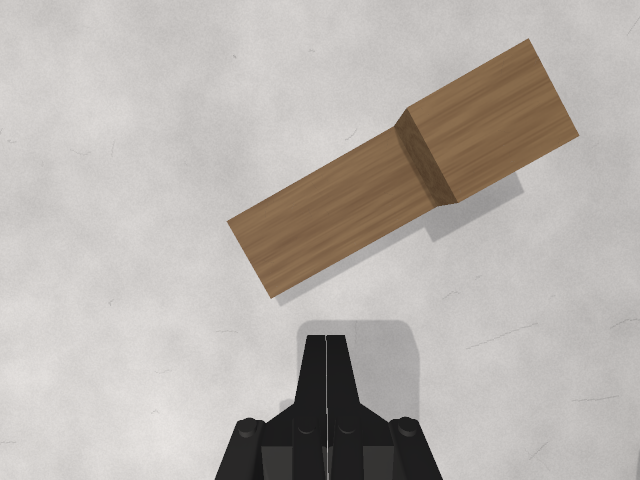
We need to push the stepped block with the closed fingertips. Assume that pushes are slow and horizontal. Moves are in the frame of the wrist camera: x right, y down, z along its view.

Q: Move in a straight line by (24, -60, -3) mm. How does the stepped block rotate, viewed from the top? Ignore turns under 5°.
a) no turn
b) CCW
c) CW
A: c

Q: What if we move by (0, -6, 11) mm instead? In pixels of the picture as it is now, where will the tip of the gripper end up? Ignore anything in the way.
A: (326, 328)

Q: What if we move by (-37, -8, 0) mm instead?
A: (234, 331)

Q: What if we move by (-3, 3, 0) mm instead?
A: (317, 360)

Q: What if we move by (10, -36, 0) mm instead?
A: (350, 263)
